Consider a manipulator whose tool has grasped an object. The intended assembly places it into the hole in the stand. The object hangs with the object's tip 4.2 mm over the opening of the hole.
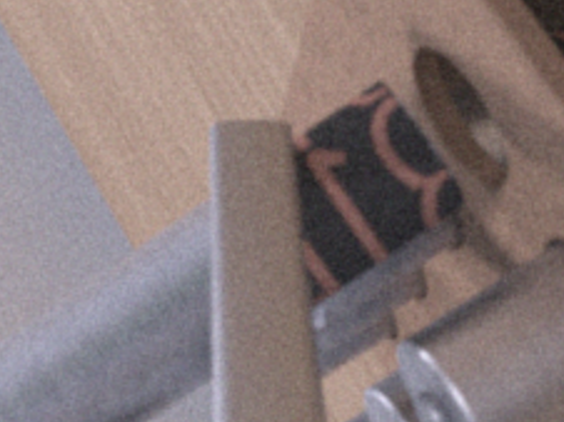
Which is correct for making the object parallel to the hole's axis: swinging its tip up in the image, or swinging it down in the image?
down
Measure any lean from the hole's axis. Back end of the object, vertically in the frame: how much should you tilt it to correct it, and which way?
4°, up
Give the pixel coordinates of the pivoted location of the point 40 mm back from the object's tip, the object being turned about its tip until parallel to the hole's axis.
(60, 355)
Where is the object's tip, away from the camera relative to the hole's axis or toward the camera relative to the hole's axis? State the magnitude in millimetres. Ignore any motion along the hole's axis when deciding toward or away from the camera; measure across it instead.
toward, 0.2 mm
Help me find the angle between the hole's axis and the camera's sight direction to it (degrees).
70 deg
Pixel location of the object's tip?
(425, 139)
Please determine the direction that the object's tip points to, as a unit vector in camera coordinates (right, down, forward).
[0.82, -0.57, 0.00]
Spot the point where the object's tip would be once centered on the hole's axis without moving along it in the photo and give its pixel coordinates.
(423, 138)
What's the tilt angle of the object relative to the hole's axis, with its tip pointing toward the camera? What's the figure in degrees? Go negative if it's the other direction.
16
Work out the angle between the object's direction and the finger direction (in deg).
73 deg
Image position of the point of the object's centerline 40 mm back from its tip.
(82, 376)
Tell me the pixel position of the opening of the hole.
(459, 117)
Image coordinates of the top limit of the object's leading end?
(382, 78)
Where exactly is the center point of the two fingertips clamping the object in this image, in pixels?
(250, 231)
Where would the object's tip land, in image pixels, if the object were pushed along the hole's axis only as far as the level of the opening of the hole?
(460, 118)
